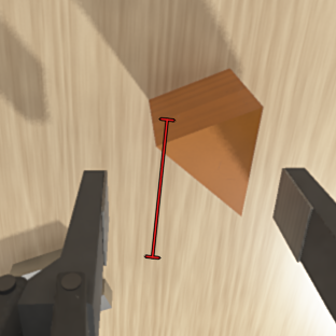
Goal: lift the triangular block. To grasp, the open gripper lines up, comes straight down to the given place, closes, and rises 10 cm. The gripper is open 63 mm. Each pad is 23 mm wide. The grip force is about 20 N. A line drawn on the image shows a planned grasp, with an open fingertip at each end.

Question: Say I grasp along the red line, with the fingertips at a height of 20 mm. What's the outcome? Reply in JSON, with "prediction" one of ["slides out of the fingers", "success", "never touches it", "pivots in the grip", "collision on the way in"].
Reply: {"prediction": "collision on the way in"}
